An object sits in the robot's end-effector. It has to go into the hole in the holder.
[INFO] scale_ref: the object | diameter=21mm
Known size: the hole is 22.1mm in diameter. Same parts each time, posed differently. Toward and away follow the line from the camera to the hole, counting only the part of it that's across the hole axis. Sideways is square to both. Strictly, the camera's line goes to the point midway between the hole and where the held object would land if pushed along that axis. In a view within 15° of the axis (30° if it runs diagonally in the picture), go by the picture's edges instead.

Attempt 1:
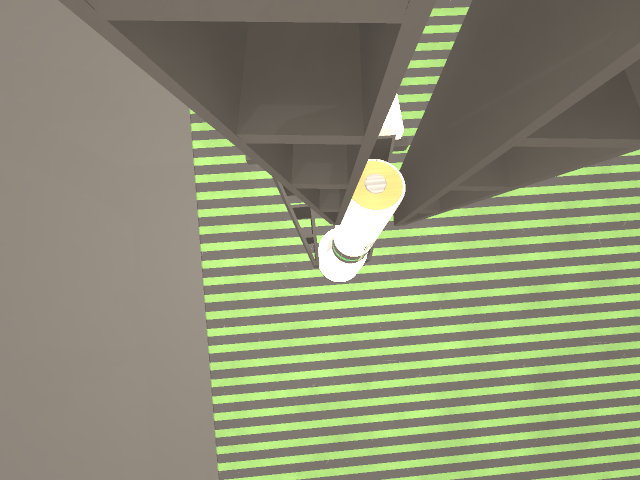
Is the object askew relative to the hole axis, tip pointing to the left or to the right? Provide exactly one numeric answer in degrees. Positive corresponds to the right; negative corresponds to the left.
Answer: 0
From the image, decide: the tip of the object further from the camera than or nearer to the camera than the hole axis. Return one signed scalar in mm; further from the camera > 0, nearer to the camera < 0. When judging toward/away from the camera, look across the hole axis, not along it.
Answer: -3
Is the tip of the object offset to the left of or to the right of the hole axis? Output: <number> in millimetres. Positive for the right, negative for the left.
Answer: 3

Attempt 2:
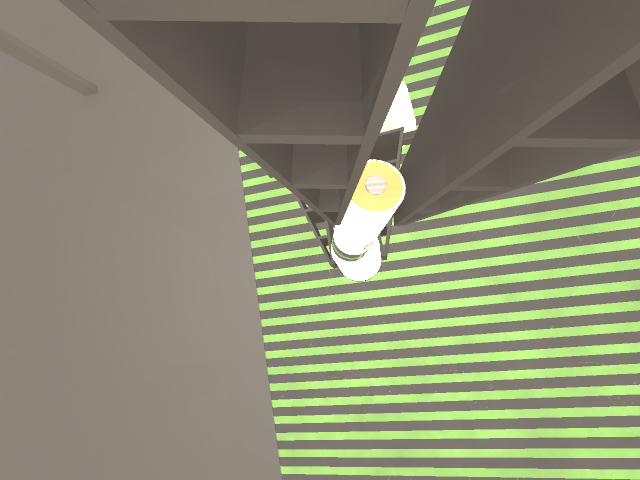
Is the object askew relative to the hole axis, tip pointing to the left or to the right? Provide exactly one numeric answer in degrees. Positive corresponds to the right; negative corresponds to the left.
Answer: -13
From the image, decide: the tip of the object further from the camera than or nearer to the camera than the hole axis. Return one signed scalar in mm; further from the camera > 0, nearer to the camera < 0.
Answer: -6

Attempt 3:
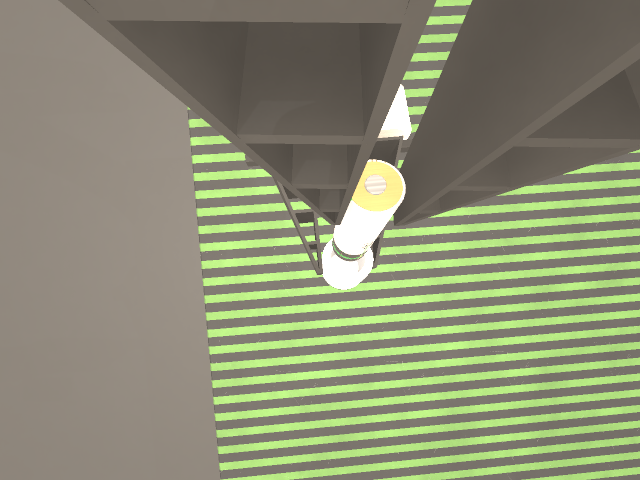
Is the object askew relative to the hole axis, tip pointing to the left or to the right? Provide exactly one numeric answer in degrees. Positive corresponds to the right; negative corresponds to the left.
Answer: 0
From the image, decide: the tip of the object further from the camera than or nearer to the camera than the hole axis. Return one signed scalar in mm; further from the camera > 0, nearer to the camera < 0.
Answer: 4
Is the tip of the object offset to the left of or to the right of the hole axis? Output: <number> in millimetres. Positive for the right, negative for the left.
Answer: -2

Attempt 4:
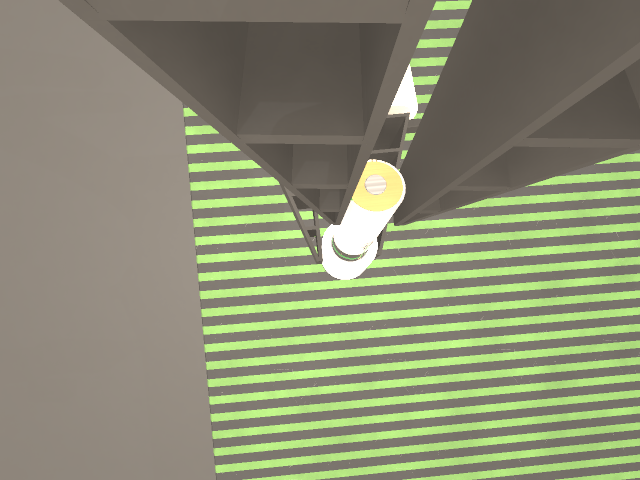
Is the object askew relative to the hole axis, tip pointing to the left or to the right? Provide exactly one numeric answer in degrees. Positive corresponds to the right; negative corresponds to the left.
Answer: 0
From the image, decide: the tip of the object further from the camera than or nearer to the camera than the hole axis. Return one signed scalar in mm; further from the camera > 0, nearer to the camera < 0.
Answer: 0
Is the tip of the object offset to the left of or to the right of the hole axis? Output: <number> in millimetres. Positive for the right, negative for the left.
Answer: 0
